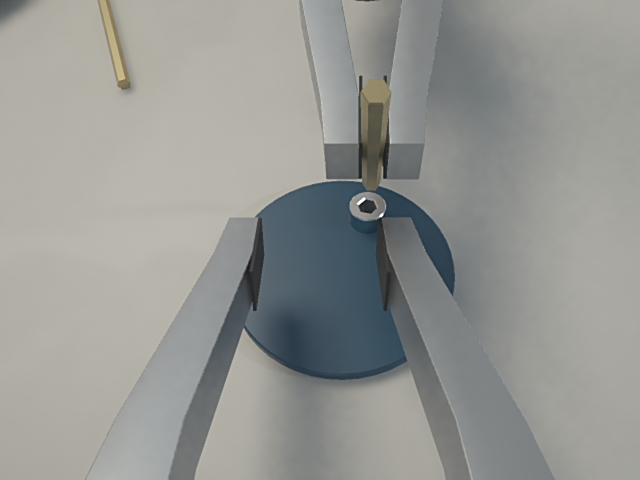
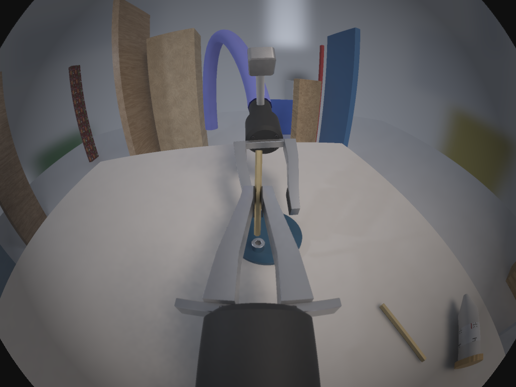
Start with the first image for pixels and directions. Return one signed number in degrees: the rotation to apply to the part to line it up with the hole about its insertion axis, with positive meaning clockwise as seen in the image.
12.9
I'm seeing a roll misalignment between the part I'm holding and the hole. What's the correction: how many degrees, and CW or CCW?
12.9° CW
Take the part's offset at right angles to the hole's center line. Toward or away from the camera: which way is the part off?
Away from the camera
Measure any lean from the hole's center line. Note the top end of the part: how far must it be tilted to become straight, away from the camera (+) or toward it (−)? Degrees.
26.2°
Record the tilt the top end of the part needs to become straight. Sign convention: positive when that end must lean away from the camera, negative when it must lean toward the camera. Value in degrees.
26.2°
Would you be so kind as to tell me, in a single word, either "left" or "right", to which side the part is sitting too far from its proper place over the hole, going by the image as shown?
right
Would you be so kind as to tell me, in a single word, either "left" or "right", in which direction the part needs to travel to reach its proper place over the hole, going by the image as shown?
left
